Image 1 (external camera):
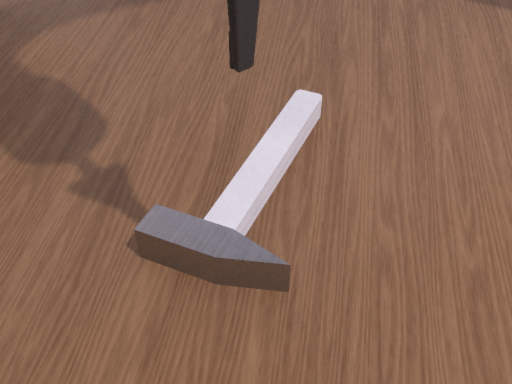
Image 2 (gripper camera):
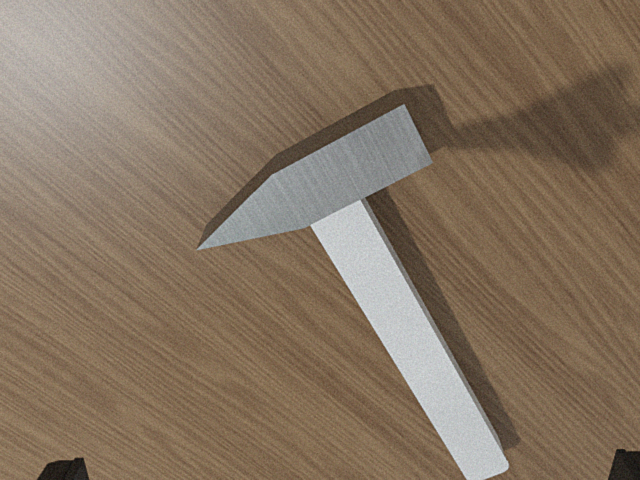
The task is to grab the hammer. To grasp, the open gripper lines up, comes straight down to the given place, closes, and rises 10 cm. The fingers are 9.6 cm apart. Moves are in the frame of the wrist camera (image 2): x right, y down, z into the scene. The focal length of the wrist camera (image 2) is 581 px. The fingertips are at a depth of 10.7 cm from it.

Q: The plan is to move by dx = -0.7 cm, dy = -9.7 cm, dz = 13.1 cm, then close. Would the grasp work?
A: No

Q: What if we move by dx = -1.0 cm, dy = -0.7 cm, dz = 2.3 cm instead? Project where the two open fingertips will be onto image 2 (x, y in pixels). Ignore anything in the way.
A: (84, 398) and (512, 392)

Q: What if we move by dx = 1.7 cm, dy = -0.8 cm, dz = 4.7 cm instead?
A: (223, 373) and (585, 368)

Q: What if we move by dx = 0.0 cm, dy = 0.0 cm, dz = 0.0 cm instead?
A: (88, 474) and (610, 466)

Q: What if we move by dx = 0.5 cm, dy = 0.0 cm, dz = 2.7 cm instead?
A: (159, 426) and (575, 420)
